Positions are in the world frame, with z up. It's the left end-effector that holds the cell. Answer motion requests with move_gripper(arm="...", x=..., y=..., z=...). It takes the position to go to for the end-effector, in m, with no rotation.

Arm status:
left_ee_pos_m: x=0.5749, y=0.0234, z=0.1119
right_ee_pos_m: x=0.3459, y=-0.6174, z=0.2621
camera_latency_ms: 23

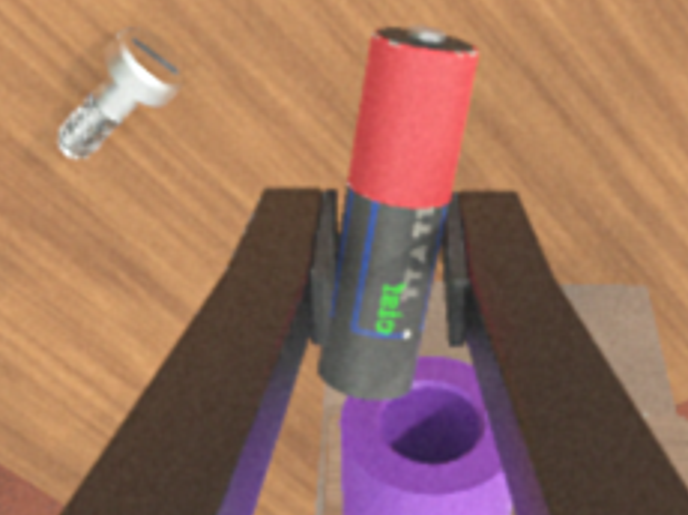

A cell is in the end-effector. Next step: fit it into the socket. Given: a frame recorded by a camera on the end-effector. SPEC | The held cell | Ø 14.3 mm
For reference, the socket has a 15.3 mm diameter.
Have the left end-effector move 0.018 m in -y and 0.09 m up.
move_gripper(arm="left", x=0.5749, y=0.0054, z=0.2019)
